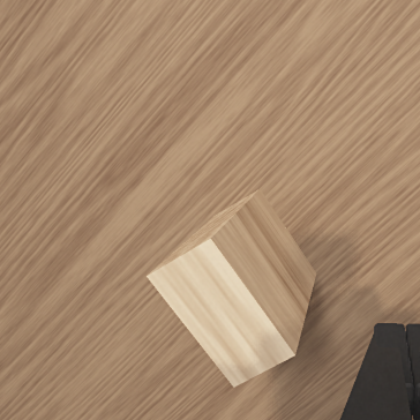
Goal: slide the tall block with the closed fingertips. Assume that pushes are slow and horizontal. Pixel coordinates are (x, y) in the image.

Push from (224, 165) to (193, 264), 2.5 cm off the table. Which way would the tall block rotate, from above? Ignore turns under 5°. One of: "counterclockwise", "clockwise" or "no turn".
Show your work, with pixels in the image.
In the image, it goes mostly down.
The center of mass is at (248, 274). Projected to the push's height, it's at (255, 262).
The push's line passes left of the center of mass.
Pushing down, left of the center of mass, turns it counterclockwise.
Answer: counterclockwise
